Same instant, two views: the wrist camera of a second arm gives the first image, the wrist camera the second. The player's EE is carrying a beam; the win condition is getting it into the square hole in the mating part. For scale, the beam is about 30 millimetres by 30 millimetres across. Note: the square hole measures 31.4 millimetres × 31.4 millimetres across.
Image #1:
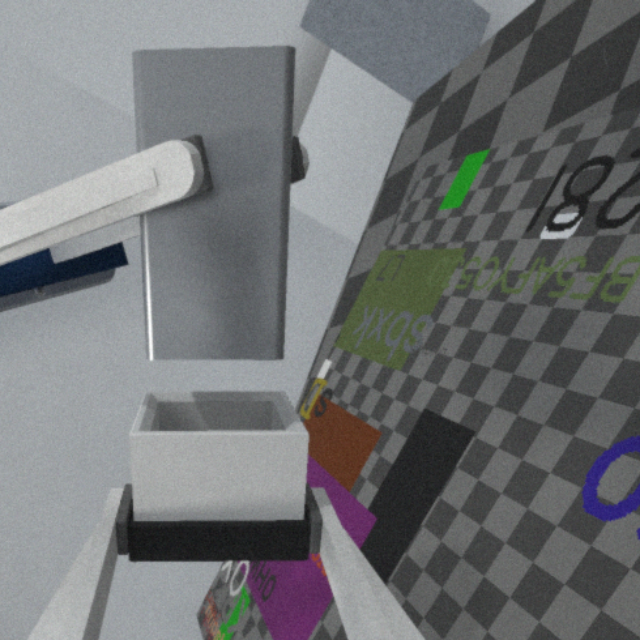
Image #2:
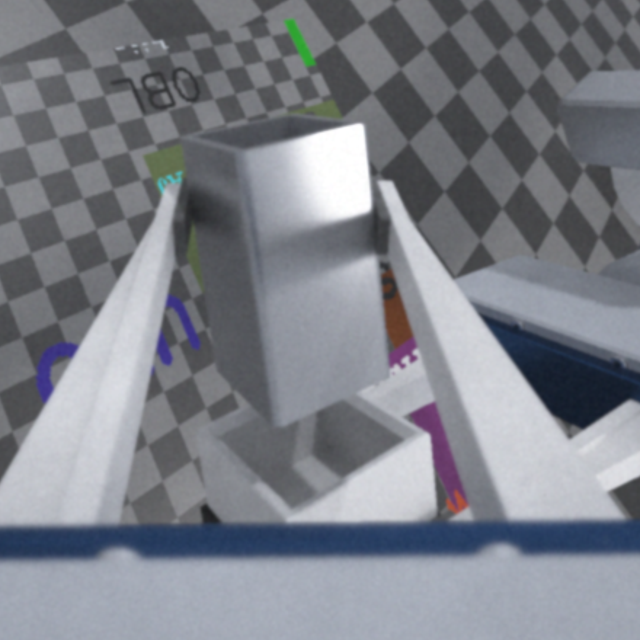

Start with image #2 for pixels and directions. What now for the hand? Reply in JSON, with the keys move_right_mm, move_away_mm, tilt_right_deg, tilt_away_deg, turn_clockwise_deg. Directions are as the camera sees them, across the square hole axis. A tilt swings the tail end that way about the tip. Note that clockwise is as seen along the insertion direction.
{"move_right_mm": -0.1, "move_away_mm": 0.0, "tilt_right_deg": 0, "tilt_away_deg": 0, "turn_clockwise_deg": -4}
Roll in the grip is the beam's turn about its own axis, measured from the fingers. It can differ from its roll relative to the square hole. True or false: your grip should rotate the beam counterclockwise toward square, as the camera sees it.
False
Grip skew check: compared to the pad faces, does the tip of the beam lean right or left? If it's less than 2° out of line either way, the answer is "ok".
right
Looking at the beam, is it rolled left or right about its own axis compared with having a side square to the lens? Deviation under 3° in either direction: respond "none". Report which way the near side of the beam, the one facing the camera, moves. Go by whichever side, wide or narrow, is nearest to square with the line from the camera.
right
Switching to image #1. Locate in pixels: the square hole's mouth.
(217, 409)
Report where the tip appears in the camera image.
(217, 348)
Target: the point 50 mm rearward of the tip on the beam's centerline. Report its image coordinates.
(216, 104)
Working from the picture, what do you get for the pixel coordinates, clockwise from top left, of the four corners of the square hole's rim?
(158, 394), (273, 393), (289, 427), (148, 428)
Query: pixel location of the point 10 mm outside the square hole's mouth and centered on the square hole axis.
(217, 369)
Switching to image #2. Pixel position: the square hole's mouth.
(307, 430)
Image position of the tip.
(299, 371)
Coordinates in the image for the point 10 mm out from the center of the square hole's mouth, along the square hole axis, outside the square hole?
(302, 391)
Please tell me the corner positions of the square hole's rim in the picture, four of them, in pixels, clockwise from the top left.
(216, 429), (319, 378), (405, 432), (291, 500)
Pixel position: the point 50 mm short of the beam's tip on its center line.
(272, 157)
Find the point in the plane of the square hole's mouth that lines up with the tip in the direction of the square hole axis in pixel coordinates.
(307, 430)
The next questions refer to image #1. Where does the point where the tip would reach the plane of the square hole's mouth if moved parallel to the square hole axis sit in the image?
(217, 409)
